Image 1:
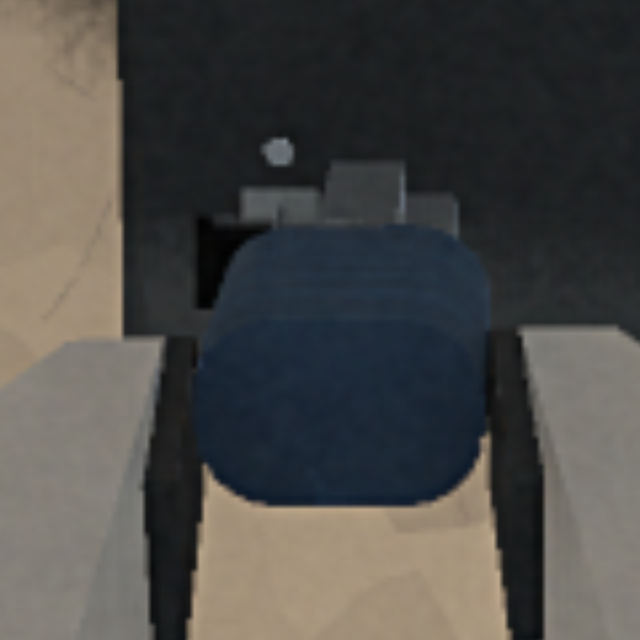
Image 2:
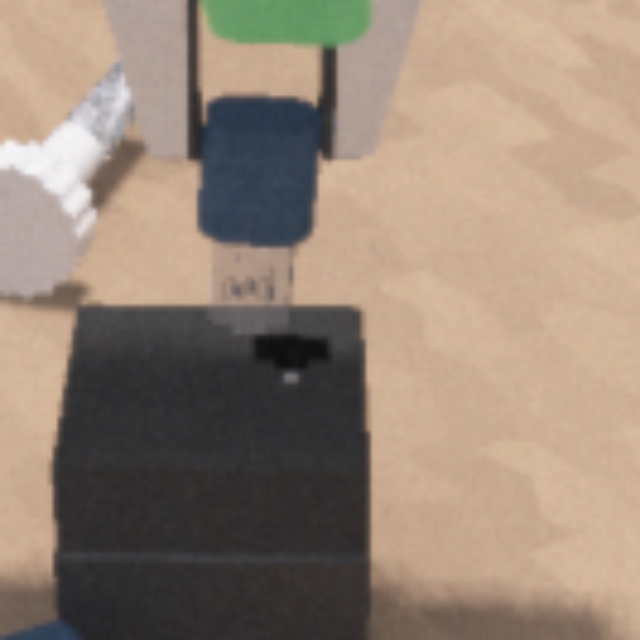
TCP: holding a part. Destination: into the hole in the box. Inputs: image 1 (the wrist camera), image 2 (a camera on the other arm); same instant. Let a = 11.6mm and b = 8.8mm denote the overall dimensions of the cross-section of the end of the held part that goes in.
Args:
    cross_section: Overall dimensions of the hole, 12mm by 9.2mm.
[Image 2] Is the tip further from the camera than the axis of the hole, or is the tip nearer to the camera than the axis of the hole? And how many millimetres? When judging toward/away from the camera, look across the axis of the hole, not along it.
5.0 mm nearer

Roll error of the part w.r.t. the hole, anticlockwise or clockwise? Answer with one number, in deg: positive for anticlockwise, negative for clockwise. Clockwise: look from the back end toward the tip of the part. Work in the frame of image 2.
2

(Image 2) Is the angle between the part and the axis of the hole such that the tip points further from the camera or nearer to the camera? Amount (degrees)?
2 deg further

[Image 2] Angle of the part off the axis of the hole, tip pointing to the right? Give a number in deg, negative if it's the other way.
-4
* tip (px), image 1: (370, 240)
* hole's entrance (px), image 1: (278, 264)
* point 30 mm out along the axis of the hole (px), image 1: (269, 428)
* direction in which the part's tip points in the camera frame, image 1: [0.03, -0.36, 0.93]
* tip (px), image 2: (248, 314)
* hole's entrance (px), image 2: (291, 348)
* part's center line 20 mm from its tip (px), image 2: (257, 196)
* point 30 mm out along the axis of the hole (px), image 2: (292, 171)
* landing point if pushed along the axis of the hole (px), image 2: (248, 366)
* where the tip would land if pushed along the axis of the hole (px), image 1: (368, 198)

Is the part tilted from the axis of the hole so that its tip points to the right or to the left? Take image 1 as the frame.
right
